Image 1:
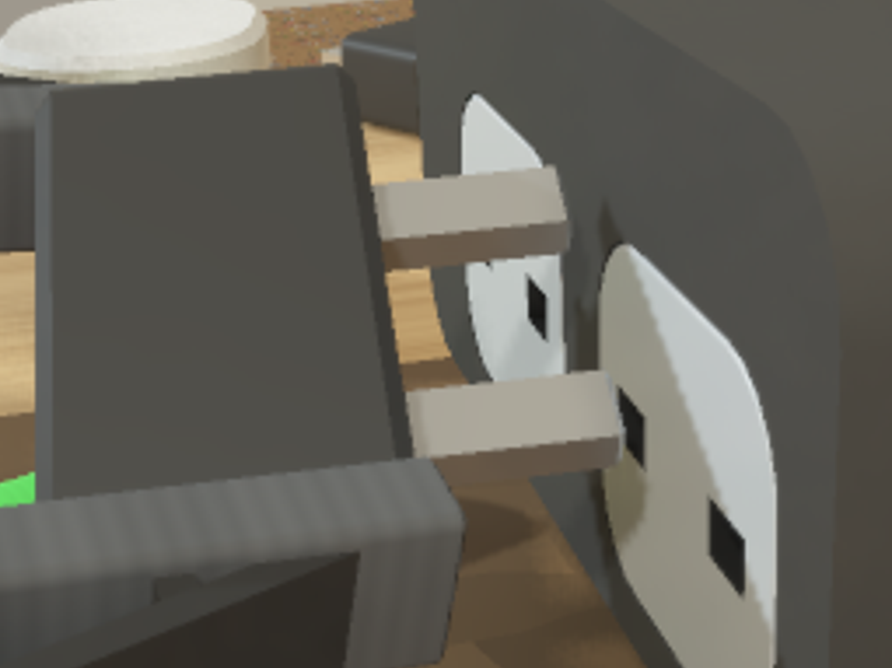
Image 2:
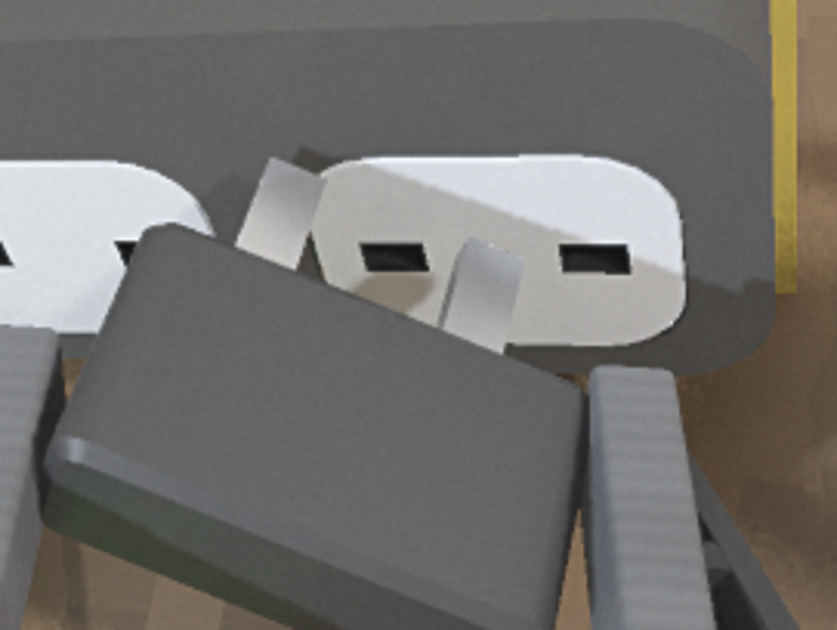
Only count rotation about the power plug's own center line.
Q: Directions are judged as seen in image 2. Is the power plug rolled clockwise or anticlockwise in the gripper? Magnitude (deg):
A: Clockwise, 14.1°

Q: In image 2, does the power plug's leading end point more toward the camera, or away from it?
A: Away
